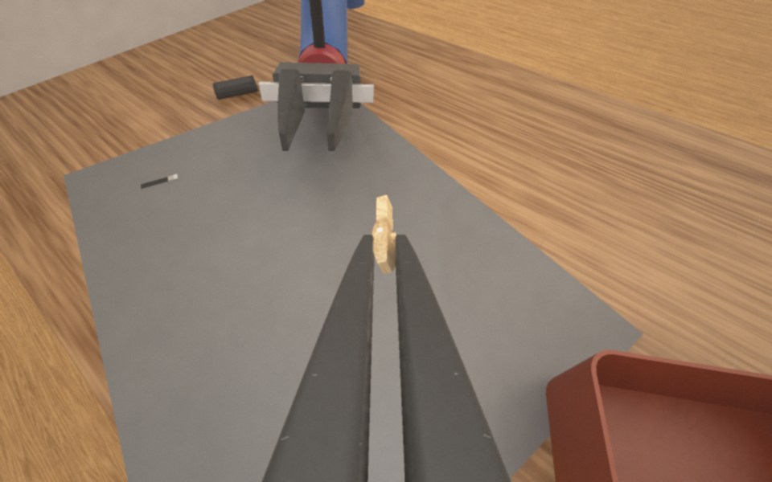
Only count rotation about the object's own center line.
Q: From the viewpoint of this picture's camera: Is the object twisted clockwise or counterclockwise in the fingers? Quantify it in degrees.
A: Counterclockwise, 19°
